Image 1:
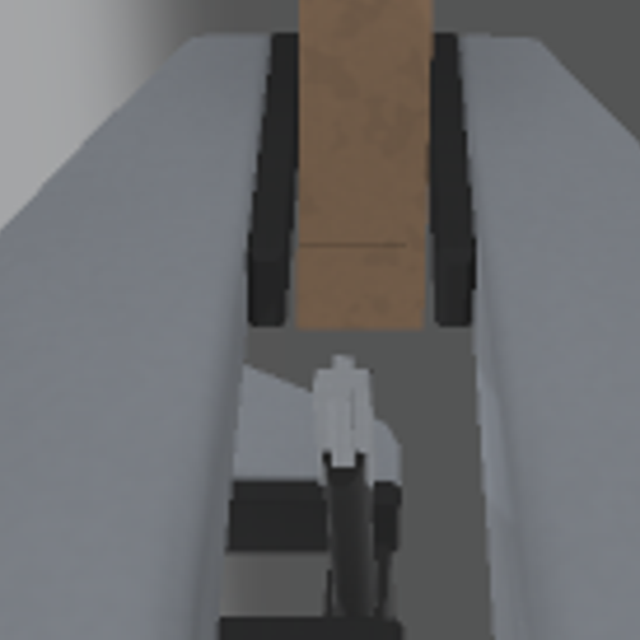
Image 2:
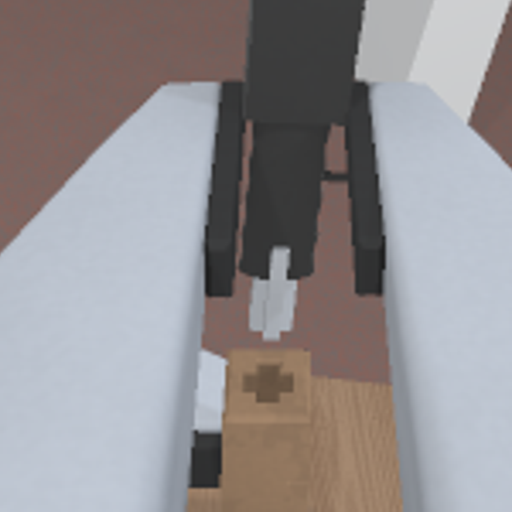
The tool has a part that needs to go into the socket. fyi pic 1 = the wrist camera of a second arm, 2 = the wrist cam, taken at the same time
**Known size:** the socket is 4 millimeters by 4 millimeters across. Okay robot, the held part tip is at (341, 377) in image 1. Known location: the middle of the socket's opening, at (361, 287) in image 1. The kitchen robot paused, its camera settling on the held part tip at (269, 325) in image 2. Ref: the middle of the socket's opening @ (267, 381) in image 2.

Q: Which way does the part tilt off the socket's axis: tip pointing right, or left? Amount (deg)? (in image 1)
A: 3 degrees left

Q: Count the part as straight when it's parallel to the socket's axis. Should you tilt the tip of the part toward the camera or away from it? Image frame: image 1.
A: away

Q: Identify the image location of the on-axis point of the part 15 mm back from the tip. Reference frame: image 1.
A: (352, 550)

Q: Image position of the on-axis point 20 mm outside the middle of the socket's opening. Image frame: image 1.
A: (357, 545)

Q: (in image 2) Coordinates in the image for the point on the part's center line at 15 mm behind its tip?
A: (287, 163)

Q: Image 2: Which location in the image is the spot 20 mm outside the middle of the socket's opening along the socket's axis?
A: (273, 179)

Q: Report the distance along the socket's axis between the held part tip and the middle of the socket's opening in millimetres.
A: 6.8 mm

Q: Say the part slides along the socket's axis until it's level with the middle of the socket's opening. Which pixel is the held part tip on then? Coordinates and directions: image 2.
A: (267, 392)

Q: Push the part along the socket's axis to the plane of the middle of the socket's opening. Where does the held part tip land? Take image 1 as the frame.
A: (342, 287)

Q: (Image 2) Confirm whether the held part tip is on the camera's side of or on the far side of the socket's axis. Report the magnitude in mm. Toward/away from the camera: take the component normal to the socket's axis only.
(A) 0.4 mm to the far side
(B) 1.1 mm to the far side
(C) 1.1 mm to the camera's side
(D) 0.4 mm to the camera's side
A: C

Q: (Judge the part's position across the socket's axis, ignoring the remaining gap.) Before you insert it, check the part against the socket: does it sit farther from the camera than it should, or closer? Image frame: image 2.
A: Closer
